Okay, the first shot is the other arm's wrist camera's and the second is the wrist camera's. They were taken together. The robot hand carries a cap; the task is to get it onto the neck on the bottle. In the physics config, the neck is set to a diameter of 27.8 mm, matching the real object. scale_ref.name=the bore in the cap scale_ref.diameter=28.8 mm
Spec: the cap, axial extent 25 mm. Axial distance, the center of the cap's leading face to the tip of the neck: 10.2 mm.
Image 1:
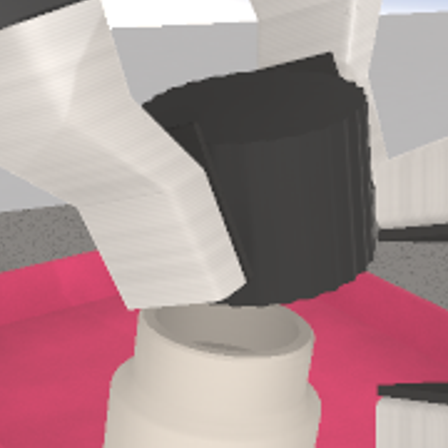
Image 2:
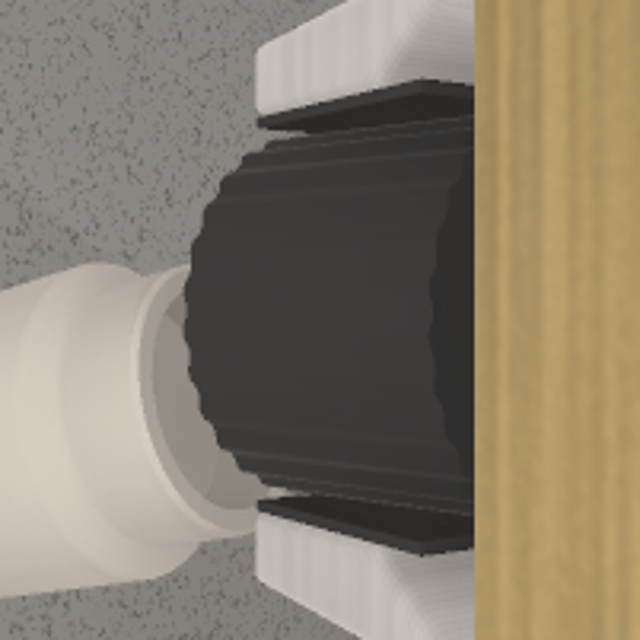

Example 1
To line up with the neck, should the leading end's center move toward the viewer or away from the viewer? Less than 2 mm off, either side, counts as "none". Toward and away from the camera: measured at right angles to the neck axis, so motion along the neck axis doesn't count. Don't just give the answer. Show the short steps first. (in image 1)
Image 1: leading end at (267, 255), neck at (228, 321)
Image 2: leading end at (304, 313), neck at (223, 396)
Let g be the gap along the axis, d the offset away from image 1's camera, and s the offset to the right in image 1
s ≈ 4.5 mm
In image 1 it looks 11.1 mm out along the axis: 0.93 g + 0.38 d - 0.01 s = 11.1
In image 2 it looks -6.2 mm across the axis (down is positive): -0.89 d - 0.46 s = -6.2
Solving: g = 10.1 mm, d = 4.6 mm
Final answer: toward
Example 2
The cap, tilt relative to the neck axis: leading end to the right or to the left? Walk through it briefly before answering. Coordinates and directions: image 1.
Leading end at (267, 255)
20 mm back along its center line: (254, 136)
If it were straight, that would be at (286, 133)
The difference has a component of 31.0 px to the left
At about 6.62 px/mm, that's 31.0 / 6.62 = 4.7 mm
Its back end leans asin(4.7 / 20) = 14° that way, so its leading end points to the right
Final answer: right
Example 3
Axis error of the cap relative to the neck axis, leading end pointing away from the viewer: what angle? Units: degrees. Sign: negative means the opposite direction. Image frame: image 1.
7
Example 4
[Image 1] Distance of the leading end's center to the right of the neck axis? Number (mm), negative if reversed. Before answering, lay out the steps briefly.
Leading end at (267, 255), neck at (228, 321)
Gap along the axis ≈ 10.2 mm
Pushed straight on, it lands at (257, 314)
Its miss has a component of 28.6 px to the right
Scale that way ≈ 6.28 px/mm
Offset = 28.6 / 6.28 = 4.6 mm
Final answer: 4.6
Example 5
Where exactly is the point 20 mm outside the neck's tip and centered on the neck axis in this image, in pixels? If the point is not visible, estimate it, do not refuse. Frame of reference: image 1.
(246, 200)
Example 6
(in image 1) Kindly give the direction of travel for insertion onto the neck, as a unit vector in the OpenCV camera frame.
[-0.16, 0.92, 0.35]
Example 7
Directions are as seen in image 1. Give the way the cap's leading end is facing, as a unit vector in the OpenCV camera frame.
[0.07, 0.88, 0.46]
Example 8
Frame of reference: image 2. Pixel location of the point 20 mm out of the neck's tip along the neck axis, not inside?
(400, 357)
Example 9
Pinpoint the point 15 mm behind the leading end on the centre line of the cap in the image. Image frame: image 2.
(437, 314)
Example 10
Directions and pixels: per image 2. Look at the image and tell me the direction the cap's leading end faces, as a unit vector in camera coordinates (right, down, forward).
[-0.73, 0.00, 0.68]
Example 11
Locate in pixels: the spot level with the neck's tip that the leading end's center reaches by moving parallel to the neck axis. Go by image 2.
(220, 335)
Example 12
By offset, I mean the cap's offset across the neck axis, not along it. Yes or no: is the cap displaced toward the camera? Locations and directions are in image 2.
No
